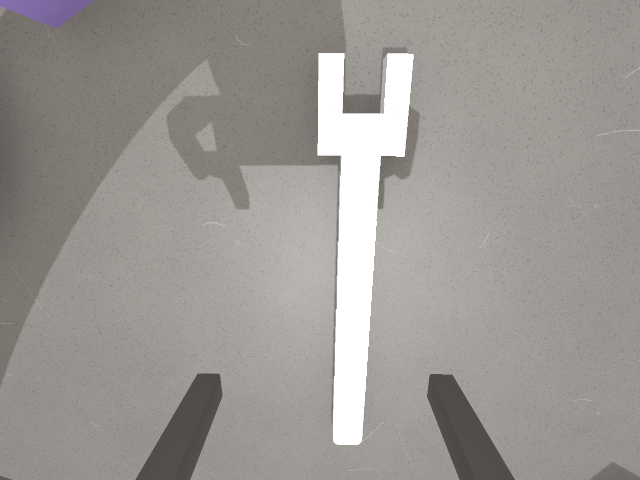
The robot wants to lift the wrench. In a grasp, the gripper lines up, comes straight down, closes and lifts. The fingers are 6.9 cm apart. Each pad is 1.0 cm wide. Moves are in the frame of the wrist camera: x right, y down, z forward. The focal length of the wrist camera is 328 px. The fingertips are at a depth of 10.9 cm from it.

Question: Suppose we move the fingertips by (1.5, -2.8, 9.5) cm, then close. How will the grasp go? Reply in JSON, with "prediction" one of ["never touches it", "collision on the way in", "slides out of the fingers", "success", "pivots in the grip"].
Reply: {"prediction": "success"}

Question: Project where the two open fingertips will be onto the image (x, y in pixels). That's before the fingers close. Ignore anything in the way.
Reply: (291, 273) and (402, 273)
